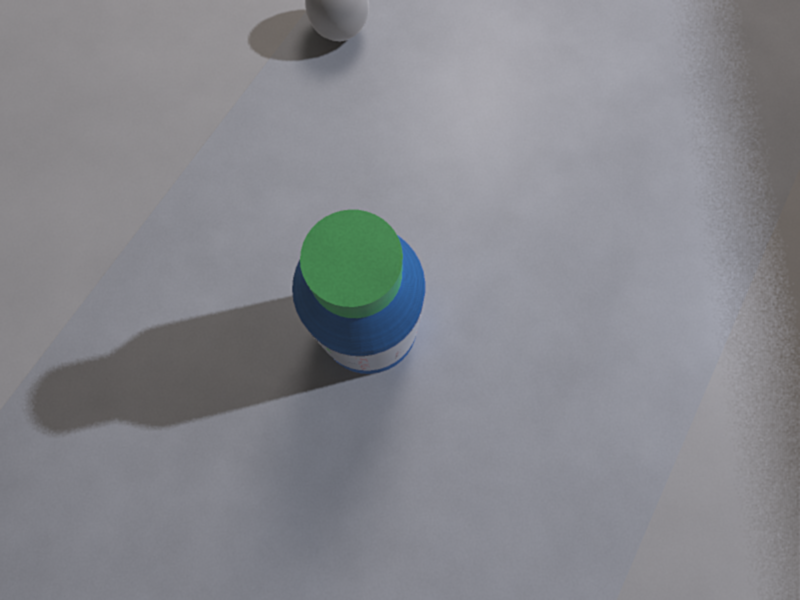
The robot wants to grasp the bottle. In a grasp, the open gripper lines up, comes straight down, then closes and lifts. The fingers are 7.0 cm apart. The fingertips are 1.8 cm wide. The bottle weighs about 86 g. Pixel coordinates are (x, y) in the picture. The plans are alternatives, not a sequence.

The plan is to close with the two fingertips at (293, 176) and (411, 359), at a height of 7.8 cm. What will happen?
It's held firmly, and lifts cleanly.

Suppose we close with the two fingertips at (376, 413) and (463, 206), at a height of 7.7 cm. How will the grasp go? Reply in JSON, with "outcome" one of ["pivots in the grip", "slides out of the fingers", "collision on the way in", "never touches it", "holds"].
{"outcome": "slides out of the fingers"}

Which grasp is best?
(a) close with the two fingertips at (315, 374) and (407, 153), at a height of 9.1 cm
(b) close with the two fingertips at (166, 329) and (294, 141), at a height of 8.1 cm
(a)

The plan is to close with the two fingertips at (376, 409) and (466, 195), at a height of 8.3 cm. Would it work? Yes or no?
No

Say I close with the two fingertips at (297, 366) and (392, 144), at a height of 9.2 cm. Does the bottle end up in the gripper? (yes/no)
yes

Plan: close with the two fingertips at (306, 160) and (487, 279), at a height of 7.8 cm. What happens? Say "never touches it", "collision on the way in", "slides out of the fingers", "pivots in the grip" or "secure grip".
slides out of the fingers

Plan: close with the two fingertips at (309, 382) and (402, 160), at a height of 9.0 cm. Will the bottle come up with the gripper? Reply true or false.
true

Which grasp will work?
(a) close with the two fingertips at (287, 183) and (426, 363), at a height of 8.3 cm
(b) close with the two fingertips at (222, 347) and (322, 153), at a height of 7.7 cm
(a)

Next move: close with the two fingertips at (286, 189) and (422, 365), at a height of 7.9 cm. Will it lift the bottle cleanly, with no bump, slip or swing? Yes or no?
Yes
